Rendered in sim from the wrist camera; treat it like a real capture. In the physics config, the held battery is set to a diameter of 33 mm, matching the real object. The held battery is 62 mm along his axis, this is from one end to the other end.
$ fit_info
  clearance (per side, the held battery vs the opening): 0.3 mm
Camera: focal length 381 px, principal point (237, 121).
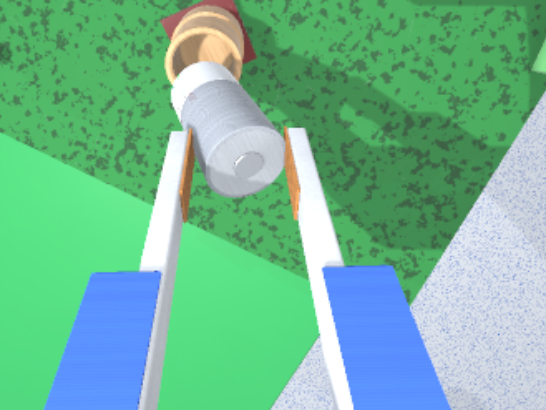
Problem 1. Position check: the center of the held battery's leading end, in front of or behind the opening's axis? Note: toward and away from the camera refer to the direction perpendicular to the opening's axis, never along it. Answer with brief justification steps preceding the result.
Tip at (203, 91), opening at (203, 66)
Gap along the axis ≈ 16.9 mm
Pushed straight in, it lands at (205, 80)
Its miss has a component of 13.4 px away from the viewer
Scale that way ≈ 1.78 px/mm
Offset = 13.4 / 1.78 = 7.5 mm
Final answer: Behind
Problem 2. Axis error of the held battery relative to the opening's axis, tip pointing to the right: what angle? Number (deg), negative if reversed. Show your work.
Tip at (203, 91)
50 mm back along its center line: (237, 147)
If it were straight, that would be at (194, 139)
The difference has a component of 44.7 px to the right
At about 2.57 px/mm, that's 44.7 / 2.57 = 17.4 mm
Its rear end leans asin(17.4 / 50) = 20° that way, so its tip points to the left
Final answer: -20
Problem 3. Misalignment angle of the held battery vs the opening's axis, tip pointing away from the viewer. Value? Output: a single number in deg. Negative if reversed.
-2
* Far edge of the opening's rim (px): (197, 94)
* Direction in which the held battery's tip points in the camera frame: [-0.34, -0.50, 0.79]
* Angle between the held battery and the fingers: 19°
